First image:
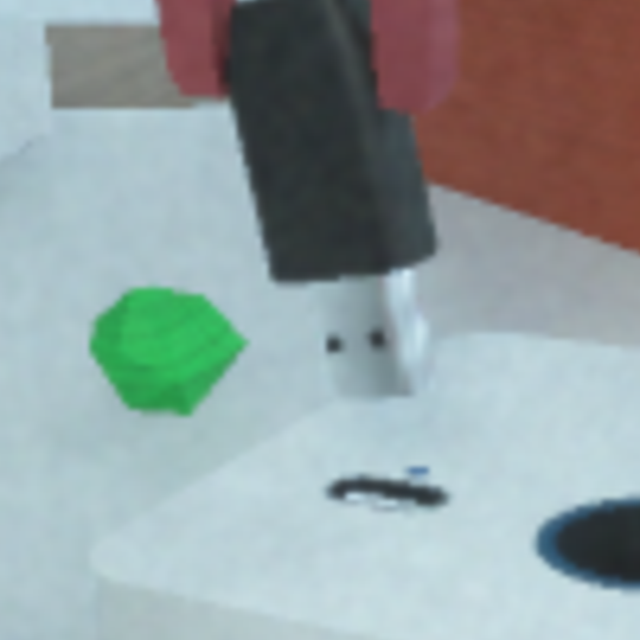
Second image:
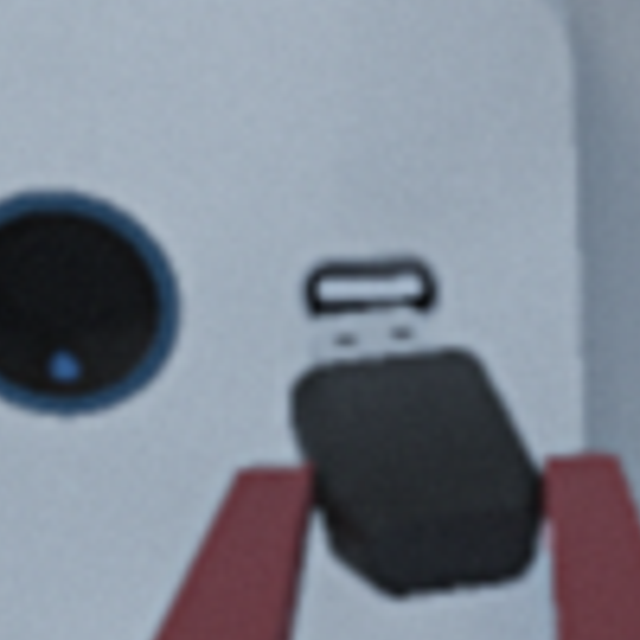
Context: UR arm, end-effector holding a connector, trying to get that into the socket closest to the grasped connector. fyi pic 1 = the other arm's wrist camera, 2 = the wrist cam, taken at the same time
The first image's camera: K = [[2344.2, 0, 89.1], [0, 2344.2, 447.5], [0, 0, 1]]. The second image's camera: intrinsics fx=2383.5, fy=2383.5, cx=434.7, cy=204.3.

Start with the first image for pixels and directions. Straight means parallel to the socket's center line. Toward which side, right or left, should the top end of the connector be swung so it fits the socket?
right

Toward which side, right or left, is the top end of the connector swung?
left

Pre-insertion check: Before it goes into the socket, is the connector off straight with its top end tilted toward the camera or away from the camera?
Its top end is tilted 6° away from the camera.
